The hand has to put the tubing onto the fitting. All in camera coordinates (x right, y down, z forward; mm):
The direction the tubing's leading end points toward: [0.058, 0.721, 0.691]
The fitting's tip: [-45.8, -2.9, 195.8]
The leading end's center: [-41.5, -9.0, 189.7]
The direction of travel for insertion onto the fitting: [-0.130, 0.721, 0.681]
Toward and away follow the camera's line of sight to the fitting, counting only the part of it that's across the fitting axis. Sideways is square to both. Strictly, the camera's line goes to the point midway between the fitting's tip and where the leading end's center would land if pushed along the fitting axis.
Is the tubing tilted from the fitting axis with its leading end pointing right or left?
Right
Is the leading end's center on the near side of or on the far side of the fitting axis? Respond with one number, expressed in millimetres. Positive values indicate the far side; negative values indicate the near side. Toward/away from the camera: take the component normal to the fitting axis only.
-0.8
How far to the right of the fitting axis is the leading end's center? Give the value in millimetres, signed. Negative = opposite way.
3.0
